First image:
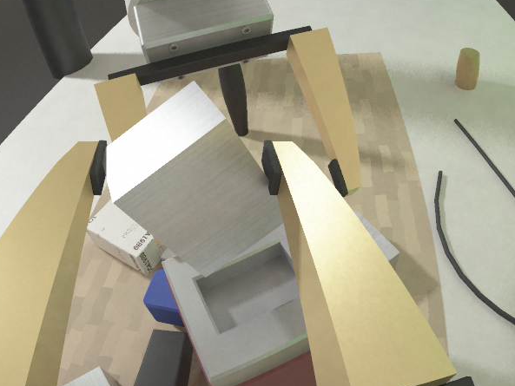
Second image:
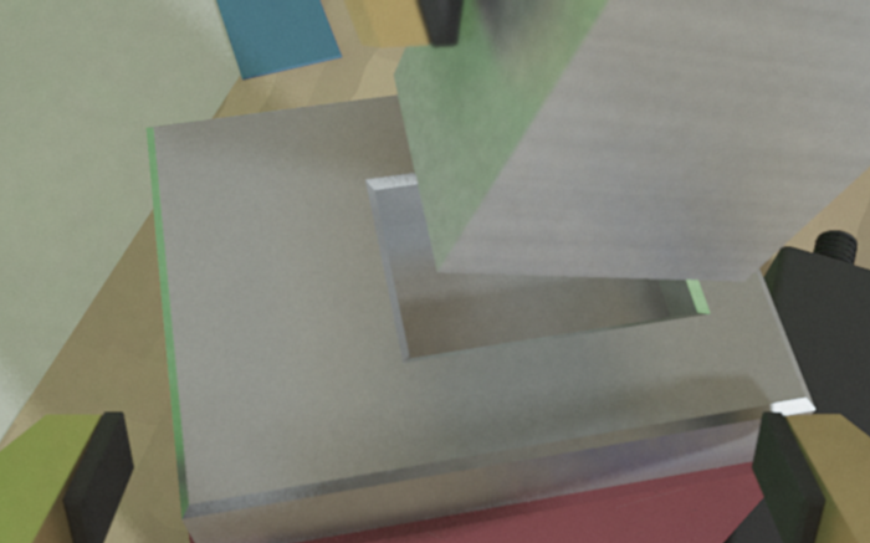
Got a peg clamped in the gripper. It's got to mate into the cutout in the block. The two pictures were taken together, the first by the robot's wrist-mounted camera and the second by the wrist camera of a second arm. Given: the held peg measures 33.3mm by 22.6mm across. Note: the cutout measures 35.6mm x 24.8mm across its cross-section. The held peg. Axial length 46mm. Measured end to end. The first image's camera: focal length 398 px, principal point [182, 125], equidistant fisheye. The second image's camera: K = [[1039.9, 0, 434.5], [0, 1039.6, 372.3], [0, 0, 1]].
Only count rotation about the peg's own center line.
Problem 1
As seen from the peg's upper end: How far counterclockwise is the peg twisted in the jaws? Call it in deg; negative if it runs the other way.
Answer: 21
